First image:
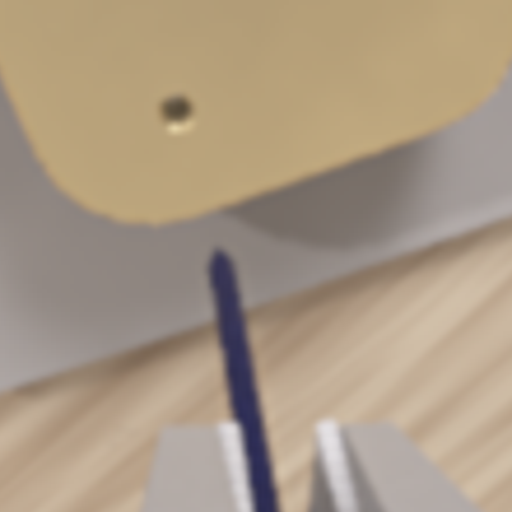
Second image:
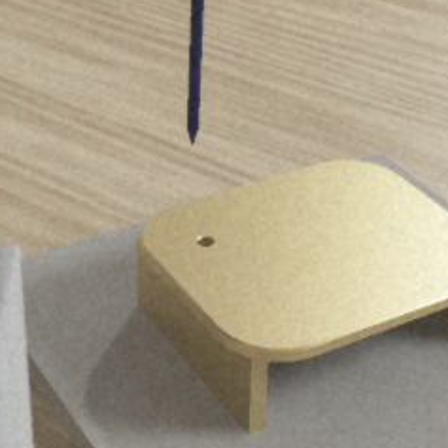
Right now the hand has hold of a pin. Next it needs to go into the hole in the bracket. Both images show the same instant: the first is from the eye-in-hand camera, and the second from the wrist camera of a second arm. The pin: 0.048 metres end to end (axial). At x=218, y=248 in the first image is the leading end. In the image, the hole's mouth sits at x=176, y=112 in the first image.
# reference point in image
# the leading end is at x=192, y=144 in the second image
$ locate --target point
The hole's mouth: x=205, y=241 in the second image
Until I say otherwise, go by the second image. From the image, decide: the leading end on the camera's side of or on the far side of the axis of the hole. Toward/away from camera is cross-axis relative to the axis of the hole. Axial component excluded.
Camera's side
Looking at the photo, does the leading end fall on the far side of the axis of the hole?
No
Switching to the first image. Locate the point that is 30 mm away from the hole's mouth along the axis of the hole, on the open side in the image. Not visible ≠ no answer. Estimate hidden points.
x=205, y=279
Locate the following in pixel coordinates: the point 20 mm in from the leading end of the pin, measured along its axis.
x=243, y=391
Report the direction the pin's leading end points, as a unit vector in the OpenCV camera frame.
[0.00, -0.41, 0.91]
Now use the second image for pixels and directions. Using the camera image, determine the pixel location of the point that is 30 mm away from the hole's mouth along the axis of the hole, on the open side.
x=208, y=84
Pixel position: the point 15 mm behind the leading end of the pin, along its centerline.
x=195, y=61
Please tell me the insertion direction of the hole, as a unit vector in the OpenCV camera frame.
[-0.02, 0.91, 0.41]
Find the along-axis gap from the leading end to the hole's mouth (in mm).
20.1
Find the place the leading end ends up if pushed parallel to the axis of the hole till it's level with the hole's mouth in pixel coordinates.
x=190, y=248
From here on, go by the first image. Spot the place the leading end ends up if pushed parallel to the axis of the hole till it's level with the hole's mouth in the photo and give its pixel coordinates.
x=197, y=142
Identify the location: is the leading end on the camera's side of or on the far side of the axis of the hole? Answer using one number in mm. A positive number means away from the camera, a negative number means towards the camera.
3.2
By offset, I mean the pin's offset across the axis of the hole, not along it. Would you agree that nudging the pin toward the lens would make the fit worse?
No
